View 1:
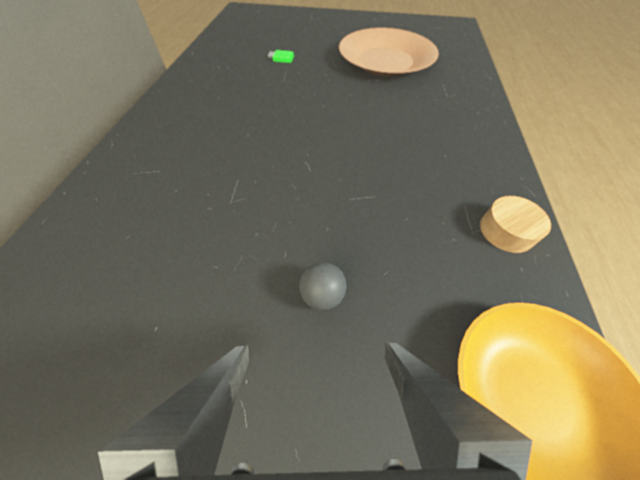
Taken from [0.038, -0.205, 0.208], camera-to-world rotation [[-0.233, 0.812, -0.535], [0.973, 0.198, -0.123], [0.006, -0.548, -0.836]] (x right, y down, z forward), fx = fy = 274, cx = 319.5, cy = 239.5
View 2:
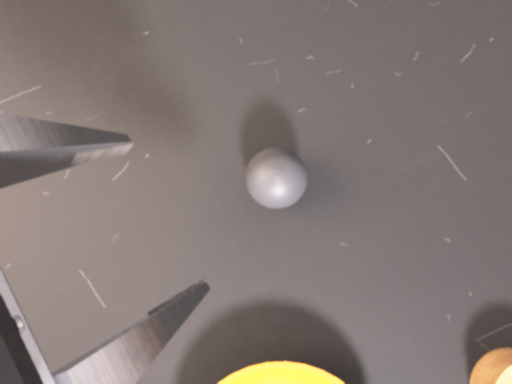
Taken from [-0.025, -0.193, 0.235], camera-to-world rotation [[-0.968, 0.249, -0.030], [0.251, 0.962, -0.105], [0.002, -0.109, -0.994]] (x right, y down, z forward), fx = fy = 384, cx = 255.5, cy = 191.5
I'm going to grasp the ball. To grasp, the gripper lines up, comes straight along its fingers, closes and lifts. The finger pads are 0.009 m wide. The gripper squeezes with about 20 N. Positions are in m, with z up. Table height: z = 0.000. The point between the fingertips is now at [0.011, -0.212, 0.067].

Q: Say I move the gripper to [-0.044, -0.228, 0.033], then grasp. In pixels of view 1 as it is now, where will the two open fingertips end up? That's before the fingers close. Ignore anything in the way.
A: [266, 275] and [360, 273]

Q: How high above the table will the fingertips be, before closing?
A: 0.033 m

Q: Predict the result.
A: It slips out of the fingers as they lift.

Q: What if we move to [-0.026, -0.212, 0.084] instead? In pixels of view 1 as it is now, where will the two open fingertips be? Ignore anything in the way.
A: [269, 269] and [399, 267]

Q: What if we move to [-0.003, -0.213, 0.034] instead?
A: [266, 338] and [373, 336]

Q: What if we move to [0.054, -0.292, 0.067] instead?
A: [39, 408] and [192, 405]

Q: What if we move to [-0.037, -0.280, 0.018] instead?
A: [201, 277] and [288, 275]
